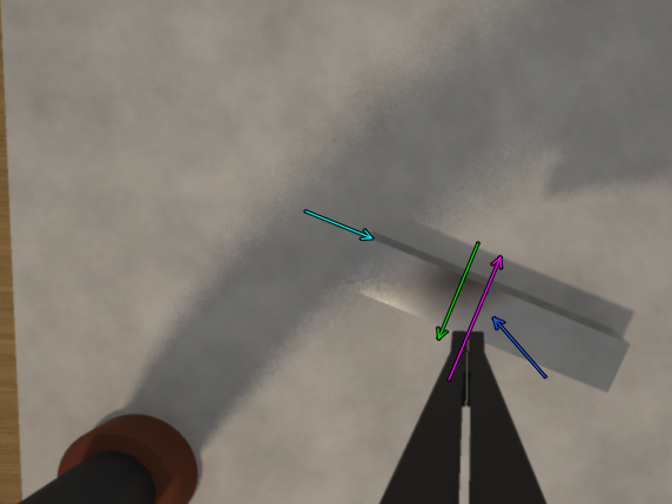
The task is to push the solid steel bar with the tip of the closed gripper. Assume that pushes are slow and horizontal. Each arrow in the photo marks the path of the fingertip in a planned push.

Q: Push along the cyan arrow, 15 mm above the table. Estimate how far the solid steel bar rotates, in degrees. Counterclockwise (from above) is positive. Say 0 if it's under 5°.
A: 0
